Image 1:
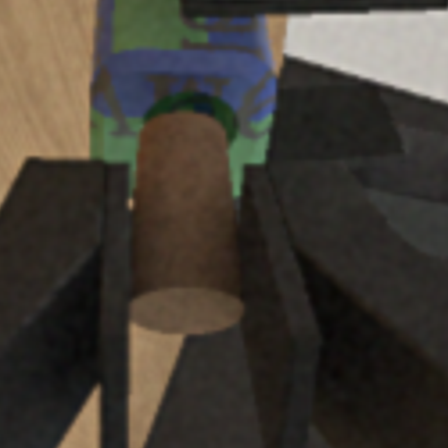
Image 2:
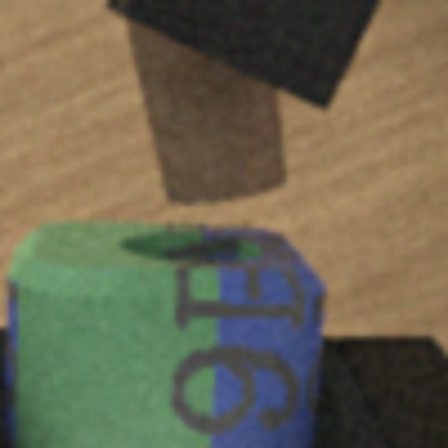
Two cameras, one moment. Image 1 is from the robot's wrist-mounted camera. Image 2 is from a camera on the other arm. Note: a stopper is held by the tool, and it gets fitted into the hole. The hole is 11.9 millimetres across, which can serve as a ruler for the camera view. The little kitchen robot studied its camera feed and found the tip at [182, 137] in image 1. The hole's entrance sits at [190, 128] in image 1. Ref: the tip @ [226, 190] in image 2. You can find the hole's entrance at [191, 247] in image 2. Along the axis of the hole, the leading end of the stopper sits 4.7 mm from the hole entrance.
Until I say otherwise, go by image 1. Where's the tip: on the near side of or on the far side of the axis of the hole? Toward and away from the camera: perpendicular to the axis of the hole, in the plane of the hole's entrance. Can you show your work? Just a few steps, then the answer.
Image 1: tip at [182, 137], hole at [190, 128]
Image 2: tip at [226, 190], hole at [191, 247]
Let g be the gap along the axis, d the offset away from image 1's camera, and s the offset to the right in image 1
s ≈ -1.0 mm
In image 1 it looks 1.0 mm out along the axis: 0.68 g + 0.73 d = 1.0
In image 2 it looks 4.9 mm out along the axis: 0.98 g - 0.04 d - 0.2 s = 4.9
Solving: g = 4.7 mm, d = -3.0 mm
Final answer: near side
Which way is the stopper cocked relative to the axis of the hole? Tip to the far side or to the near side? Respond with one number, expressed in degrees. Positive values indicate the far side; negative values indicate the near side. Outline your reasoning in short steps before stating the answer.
If it were straight, the stopper would be seen about 44° from end-on
It's seen about 56° from end-on
Its back end leans 56 - 44 = 12° to the far side, so its tip points to the near side
Final answer: -12
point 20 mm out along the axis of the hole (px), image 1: [196, 255]
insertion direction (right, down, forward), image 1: [-0.01, -0.60, 0.80]
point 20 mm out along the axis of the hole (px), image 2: [203, 3]
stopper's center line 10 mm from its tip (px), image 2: [207, 71]
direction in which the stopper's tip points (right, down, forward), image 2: [0.17, 0.98, 0.12]
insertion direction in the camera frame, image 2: [-0.04, 0.99, 0.11]
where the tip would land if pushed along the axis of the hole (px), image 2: [223, 245]
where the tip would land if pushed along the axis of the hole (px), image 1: [181, 110]
